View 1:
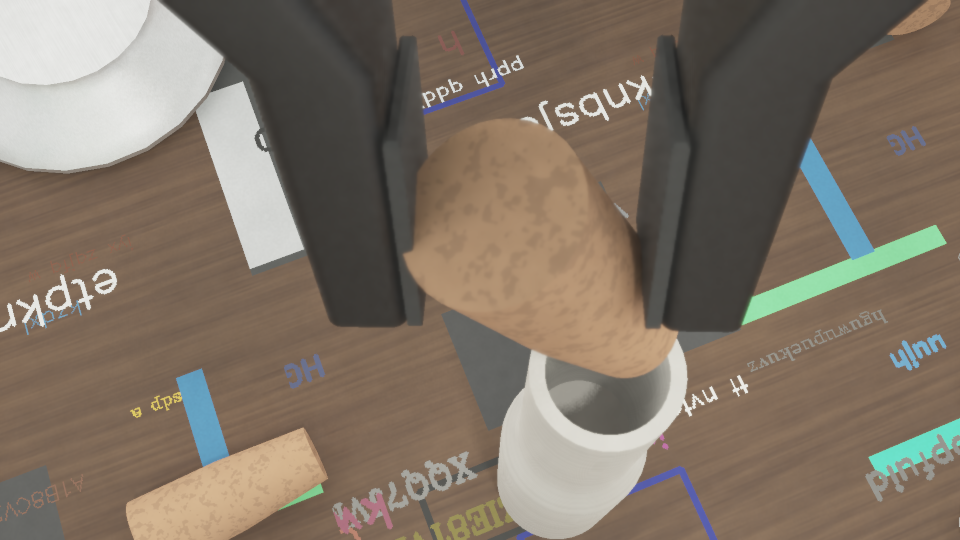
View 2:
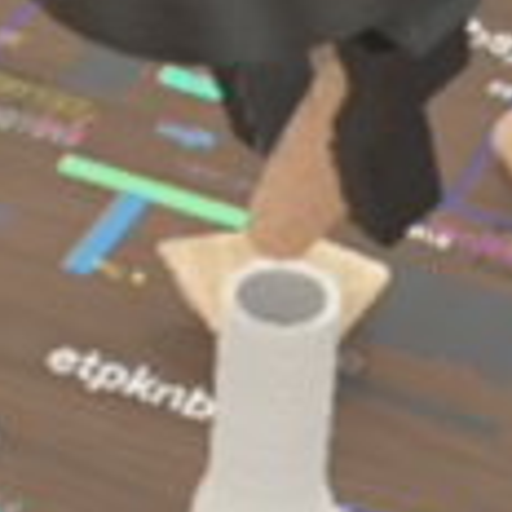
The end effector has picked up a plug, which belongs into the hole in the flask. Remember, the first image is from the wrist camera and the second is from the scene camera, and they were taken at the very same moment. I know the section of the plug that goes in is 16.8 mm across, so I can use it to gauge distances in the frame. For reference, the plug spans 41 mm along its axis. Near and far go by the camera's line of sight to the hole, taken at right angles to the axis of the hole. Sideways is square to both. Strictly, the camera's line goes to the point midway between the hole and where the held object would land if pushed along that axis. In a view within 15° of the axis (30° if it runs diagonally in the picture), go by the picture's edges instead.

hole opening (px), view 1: [607, 372]
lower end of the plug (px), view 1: [626, 325]
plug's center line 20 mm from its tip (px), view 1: [571, 280]
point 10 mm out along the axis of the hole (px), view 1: [617, 353]
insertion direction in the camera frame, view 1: [0.00, 0.34, 0.94]
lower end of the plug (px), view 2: [276, 232]
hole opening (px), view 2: [281, 296]
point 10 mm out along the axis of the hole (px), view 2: [285, 252]
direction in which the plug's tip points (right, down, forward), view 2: [-0.33, 0.56, 0.76]
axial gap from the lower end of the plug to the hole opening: 15.2 mm
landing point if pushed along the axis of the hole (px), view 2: [271, 299]
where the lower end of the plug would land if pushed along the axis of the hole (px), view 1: [611, 357]

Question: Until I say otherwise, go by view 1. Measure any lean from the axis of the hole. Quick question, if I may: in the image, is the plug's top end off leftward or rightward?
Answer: It is off 21° leftward.

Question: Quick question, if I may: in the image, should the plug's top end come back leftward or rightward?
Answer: It should come back 21° rightward.

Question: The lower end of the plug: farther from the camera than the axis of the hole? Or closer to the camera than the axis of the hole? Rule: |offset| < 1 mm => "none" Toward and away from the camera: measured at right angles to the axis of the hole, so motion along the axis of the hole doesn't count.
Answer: farther

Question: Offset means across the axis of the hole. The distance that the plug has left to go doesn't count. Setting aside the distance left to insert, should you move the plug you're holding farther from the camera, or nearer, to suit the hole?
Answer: Nearer

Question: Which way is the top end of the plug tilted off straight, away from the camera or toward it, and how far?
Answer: Toward the camera, 13 degrees

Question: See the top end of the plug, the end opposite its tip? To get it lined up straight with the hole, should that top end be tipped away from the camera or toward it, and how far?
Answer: Away from the camera, 13 degrees.
